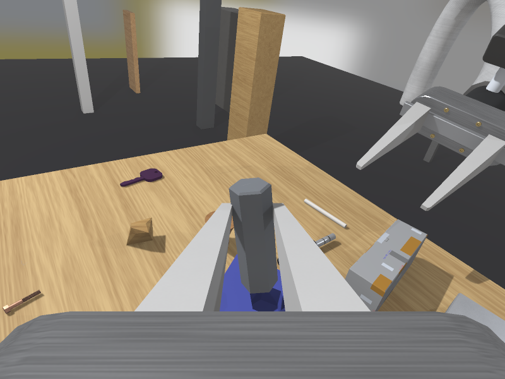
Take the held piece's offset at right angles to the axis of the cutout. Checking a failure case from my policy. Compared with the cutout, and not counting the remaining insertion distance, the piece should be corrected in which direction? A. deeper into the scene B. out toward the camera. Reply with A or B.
A
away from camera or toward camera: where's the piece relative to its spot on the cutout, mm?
toward camera, 3 mm
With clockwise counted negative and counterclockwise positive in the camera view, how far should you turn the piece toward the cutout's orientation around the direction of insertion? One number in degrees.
-21°
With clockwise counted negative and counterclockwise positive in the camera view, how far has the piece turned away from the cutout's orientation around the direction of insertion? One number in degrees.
+21°
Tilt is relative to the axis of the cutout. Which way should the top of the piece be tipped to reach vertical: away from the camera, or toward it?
toward
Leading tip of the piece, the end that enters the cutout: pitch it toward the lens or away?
Away
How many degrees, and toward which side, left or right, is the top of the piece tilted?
13 degrees, left
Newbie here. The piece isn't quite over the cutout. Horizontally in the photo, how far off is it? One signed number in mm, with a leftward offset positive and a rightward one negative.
+8 mm
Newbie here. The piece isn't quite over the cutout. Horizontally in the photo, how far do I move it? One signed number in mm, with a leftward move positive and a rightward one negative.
-8 mm
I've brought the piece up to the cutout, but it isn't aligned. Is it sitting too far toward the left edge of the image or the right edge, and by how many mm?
The left edge, 8 mm
